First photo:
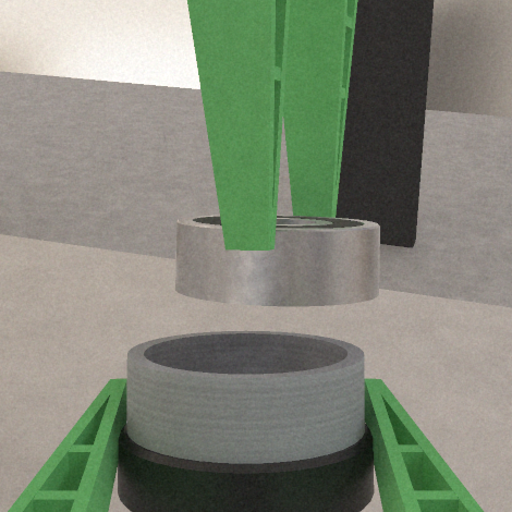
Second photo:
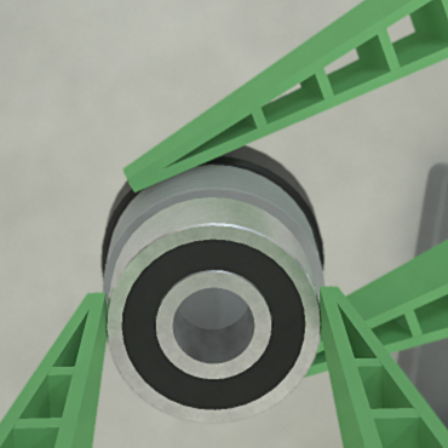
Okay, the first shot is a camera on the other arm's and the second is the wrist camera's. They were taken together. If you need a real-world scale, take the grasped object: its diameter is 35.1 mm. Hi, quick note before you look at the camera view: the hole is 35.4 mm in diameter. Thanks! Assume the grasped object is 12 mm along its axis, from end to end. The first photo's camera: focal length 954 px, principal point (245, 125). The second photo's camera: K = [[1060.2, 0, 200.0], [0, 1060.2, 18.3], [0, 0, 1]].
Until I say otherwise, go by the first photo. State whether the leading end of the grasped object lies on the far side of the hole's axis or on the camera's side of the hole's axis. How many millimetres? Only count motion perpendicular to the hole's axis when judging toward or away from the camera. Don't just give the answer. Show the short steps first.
The first photo: leading end at (276, 290), hole at (245, 351)
The second photo: leading end at (212, 293), hole at (213, 294)
Let g be the gap along the axis, d the offset away from the first photo's camera, and s the offset to the right in the first photo
s ≈ 5.4 mm
In the first photo it looks 10.3 mm out along the axis: 0.98 g + 0.19 d = 10.3
In the second photo it looks -0.3 mm across the axis (right is positive): -0.95 d - 0.31 s = -0.3
Solving: g = 10.8 mm, d = -1.4 mm
So: Camera's side, 1.4 mm
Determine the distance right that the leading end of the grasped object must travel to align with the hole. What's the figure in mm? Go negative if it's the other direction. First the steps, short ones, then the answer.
Leading end at (276, 290), hole at (245, 351)
Gap along the axis ≈ 10.9 mm
Pushed straight in, it lands at (276, 353)
Its miss has a component of 31.1 px right
Scale that way ≈ 5.77 px/mm
Offset = 31.1 / 5.77 = 5.4 mm
So: -5.4
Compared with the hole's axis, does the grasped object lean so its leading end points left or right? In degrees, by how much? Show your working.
Leading end at (276, 290)
10 mm back along its center line: (277, 232)
If it were straight, that would be at (276, 232)
The difference has a component of 1.2 px right
At about 5.78 px/mm, that's 1.2 / 5.78 = 0.2 mm
Its rear end leans asin(0.2 / 10) = 1° that way, so its leading end points left
So: Left, 1°
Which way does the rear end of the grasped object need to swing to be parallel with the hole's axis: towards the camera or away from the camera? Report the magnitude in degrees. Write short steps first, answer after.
If it were straight, the grasped object would be seen about 82° from end-on
It's seen about 82° from end-on
Its rear end leans 82 - 82 = 0°
So: 0°
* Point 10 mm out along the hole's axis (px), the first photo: (245, 293)
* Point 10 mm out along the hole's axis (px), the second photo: (214, 320)
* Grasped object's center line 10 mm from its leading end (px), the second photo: (213, 320)
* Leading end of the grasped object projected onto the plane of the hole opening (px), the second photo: (211, 266)
